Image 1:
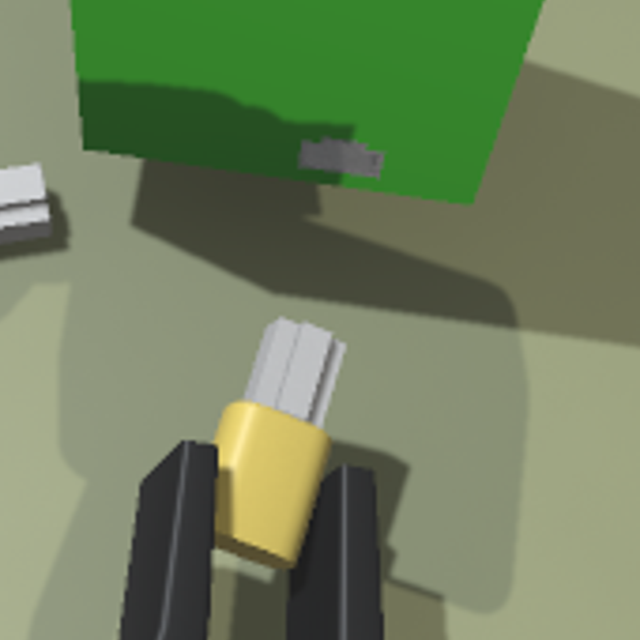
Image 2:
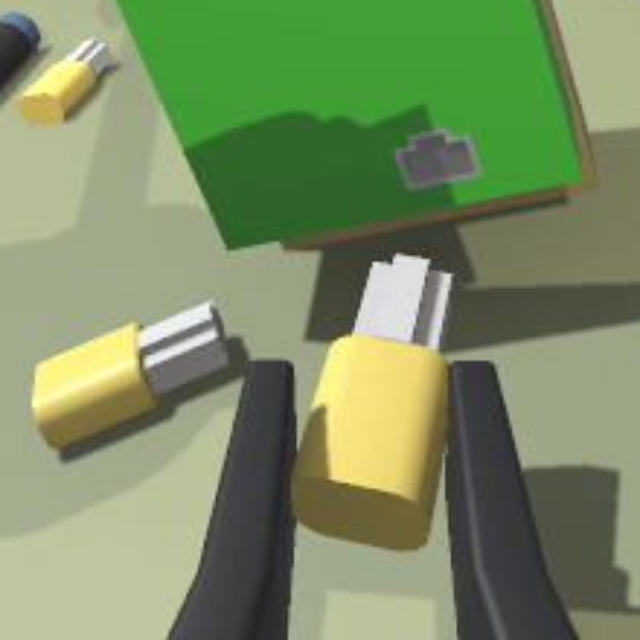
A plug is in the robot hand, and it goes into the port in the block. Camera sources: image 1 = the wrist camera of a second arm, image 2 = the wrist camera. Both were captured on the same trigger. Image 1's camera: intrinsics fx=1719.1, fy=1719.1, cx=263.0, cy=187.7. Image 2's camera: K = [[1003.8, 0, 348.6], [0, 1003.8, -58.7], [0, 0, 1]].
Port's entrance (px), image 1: (341, 159)
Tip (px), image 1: (306, 334)
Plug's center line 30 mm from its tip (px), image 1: (250, 513)
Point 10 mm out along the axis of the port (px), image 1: (334, 211)
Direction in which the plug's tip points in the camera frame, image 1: [0.29, -0.87, 0.39]
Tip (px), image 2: (412, 282)
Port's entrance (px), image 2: (437, 162)
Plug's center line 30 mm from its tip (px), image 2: (368, 470)
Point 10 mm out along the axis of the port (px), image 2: (436, 196)
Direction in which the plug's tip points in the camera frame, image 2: [0.24, -0.47, 0.85]
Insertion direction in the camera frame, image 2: [0.11, -0.38, 0.92]
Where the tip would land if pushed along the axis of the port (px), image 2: (422, 151)
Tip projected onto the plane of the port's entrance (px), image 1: (331, 149)
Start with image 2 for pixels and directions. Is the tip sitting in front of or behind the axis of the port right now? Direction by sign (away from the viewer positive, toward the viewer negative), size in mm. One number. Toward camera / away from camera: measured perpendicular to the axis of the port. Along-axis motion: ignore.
-2.2
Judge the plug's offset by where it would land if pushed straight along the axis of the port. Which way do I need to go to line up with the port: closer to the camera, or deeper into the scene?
Deeper into the scene.
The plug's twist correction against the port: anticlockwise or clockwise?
The twist correction is anticlockwise.
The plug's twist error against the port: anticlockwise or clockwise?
The twist error is clockwise.
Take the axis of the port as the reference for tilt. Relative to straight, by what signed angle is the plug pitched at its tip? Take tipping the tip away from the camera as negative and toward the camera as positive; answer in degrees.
+7°
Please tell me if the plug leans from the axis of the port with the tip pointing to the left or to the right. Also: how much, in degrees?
Right, 7 deg
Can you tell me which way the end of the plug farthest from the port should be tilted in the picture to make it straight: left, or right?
Right
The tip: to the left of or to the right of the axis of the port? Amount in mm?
Left, 2.8 mm
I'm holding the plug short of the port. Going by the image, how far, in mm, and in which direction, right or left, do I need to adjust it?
2.8 mm, right
